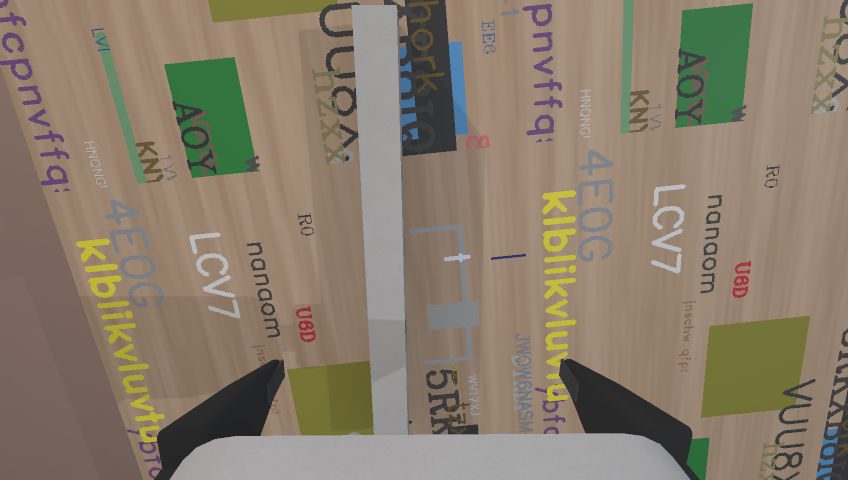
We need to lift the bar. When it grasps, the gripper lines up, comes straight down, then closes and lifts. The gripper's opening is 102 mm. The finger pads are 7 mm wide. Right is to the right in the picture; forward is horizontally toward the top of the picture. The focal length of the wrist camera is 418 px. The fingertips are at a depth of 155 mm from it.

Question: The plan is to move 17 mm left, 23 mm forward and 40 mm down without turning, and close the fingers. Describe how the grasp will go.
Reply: The fingers miss it, and close on air.

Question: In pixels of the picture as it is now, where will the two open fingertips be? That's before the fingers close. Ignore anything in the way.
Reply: (267, 271) and (495, 272)

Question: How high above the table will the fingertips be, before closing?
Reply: 35 mm
